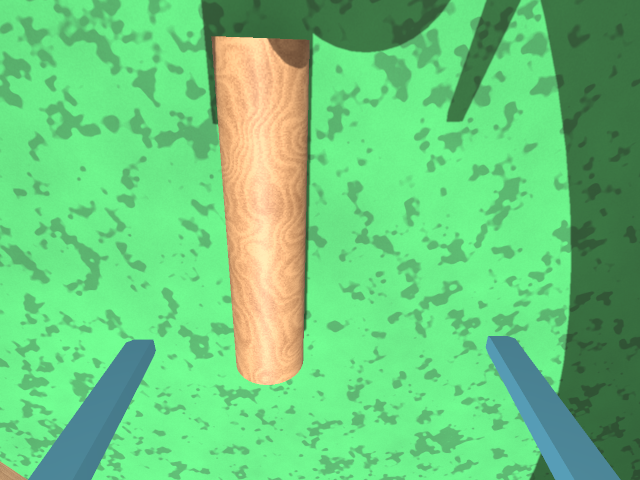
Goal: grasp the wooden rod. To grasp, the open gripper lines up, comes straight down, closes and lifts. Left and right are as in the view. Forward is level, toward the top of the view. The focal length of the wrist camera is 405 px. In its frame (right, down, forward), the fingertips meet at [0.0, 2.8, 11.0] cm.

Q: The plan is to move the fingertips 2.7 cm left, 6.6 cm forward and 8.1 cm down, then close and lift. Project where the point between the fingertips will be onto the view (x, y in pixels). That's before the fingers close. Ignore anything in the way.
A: [249, 64]

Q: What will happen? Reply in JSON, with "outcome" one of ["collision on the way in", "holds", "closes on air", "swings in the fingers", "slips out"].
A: {"outcome": "holds"}

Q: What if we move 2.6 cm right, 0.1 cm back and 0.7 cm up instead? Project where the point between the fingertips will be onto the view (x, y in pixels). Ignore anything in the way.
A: [421, 366]

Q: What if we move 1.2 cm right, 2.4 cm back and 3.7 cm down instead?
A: [352, 325]
